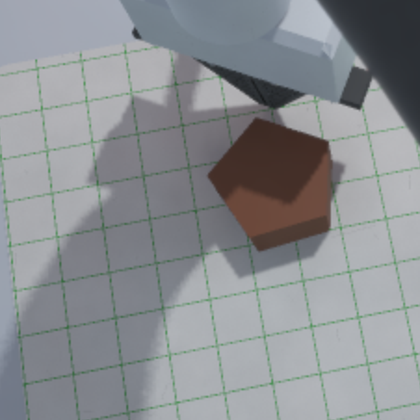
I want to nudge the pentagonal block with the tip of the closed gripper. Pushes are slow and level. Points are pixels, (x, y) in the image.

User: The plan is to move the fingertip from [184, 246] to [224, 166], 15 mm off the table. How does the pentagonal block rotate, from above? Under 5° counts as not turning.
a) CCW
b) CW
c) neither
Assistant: b
